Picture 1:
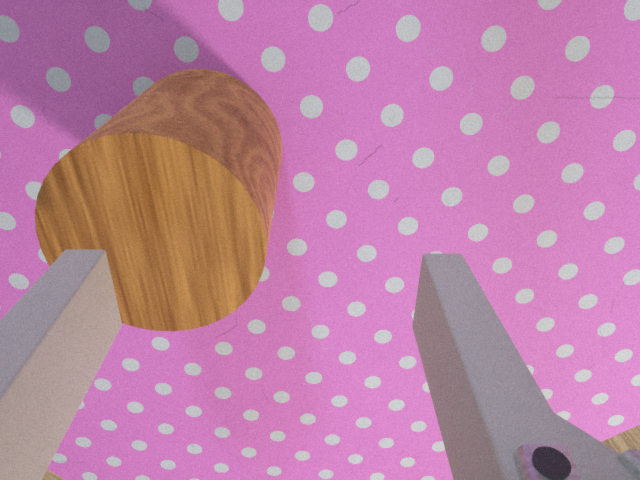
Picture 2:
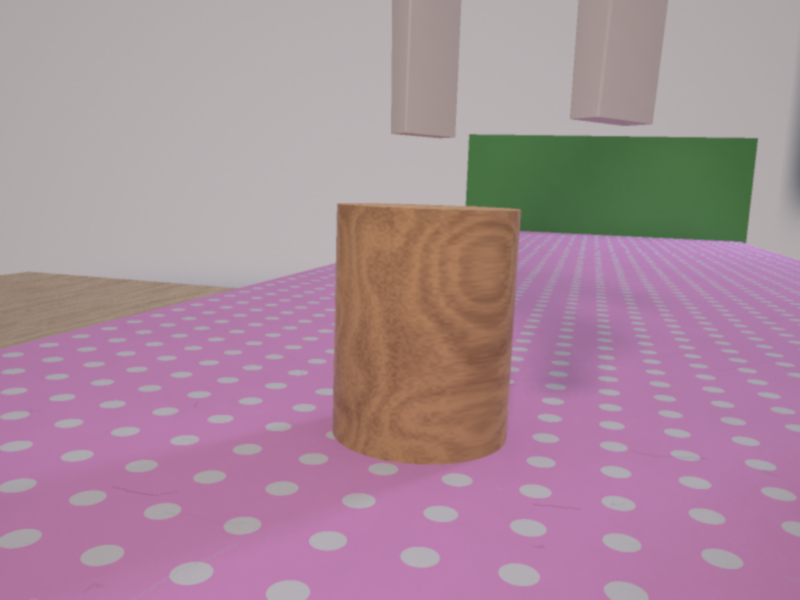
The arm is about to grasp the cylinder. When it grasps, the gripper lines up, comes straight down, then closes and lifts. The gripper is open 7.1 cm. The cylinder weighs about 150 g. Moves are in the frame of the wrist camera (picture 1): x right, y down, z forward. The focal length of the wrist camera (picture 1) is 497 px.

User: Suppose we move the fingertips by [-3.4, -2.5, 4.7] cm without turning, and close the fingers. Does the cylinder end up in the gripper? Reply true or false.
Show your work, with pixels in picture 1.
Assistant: Open fingertips: [68, 199] and [285, 202]
Their height above the table: 5.1 cm
Way in: clear.
The fingers overlap it by 2.9 cm from their tips.
Width at the pads: 6.2 cm
Once gripped, the pads press on it head-on.
Weight: about 150 g
Center of mass: [185, 185], 0.1 cm horizontally from the middle of where it's gripped
The pads can hold that.
Answer: true

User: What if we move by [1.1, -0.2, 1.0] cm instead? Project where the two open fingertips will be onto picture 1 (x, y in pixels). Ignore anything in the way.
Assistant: [174, 276] and [452, 279]

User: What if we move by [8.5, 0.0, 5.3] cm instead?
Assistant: [429, 274] and [635, 276]

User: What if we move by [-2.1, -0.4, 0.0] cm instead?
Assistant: [24, 274] and [328, 277]

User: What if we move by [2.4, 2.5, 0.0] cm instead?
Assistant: [218, 398] and [520, 400]
